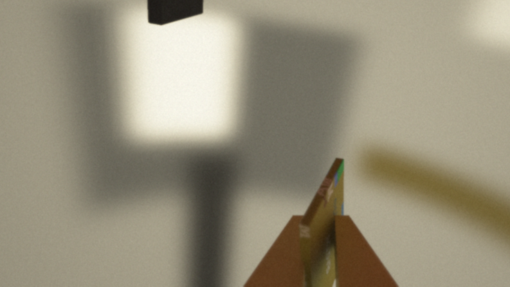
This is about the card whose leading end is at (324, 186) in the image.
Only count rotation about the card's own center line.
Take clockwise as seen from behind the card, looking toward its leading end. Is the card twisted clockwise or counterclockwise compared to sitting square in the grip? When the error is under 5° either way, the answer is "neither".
counterclockwise
